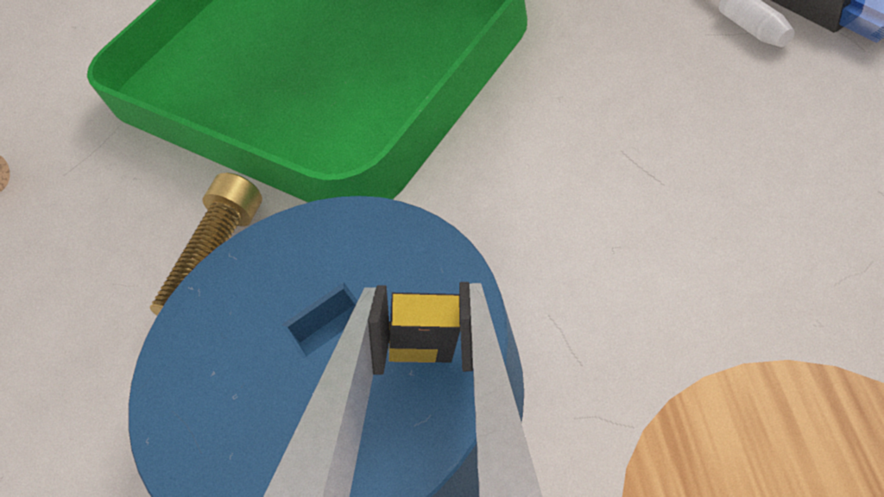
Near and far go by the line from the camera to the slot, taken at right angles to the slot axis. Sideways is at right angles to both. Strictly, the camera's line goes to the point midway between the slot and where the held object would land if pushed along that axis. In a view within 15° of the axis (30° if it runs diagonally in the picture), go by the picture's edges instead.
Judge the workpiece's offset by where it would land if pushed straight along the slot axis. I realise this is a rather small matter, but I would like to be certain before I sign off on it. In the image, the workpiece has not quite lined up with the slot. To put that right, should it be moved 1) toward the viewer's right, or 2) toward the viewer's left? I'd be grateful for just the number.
2

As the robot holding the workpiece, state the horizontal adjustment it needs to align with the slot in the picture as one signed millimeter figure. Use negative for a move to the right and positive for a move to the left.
+17.4 mm

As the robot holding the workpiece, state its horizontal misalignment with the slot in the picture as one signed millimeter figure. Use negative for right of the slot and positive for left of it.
-17.4 mm

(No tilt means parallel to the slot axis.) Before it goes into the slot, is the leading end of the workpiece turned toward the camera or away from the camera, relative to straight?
away

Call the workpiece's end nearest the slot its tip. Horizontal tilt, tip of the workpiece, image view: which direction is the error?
Left

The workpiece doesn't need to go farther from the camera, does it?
Yes, it does.

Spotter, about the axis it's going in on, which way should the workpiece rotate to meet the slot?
Counterclockwise
